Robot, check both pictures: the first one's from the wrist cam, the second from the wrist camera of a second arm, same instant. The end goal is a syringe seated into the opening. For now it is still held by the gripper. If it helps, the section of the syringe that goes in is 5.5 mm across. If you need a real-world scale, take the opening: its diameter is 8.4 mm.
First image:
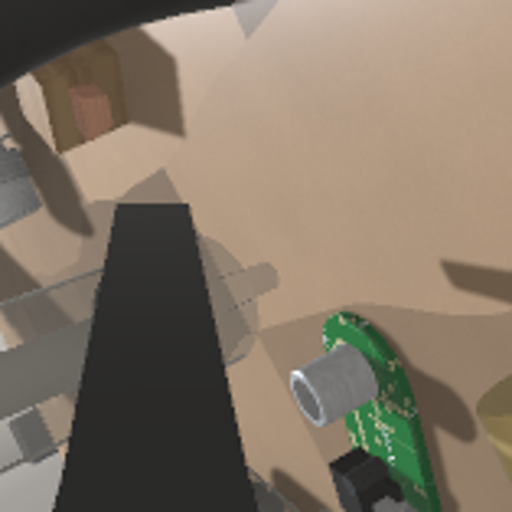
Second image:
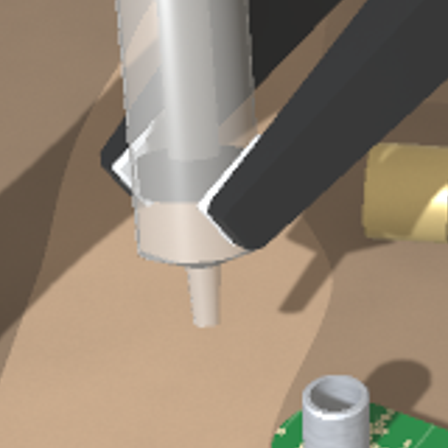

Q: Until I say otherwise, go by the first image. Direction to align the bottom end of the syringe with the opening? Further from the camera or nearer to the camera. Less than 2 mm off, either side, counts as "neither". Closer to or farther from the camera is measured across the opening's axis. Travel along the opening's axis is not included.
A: further
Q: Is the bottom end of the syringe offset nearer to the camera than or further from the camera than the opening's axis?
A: nearer
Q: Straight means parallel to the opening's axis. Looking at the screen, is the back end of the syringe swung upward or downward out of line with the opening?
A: upward
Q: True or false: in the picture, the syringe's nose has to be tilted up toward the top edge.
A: True
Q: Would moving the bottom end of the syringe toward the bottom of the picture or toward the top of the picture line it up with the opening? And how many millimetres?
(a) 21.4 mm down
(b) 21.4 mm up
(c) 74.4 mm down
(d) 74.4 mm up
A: a
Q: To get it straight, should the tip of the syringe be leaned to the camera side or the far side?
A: Lean it 21.6° to the camera side.
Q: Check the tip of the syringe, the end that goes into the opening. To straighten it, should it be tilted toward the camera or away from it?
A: Toward the camera
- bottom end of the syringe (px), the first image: [268, 275]
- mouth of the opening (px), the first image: [307, 400]
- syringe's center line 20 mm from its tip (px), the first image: [178, 312]
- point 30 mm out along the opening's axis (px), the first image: [161, 482]
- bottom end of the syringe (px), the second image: [207, 323]
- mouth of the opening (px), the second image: [335, 394]
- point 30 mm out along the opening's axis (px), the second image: [333, 246]
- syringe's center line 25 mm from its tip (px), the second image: [196, 180]
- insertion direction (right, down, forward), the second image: [-0.07, 0.83, 0.55]
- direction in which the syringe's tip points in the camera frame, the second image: [0.02, 0.98, 0.22]
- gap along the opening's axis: 1.8 mm
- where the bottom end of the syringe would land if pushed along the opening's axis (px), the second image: [207, 331]
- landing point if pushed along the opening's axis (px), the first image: [277, 271]
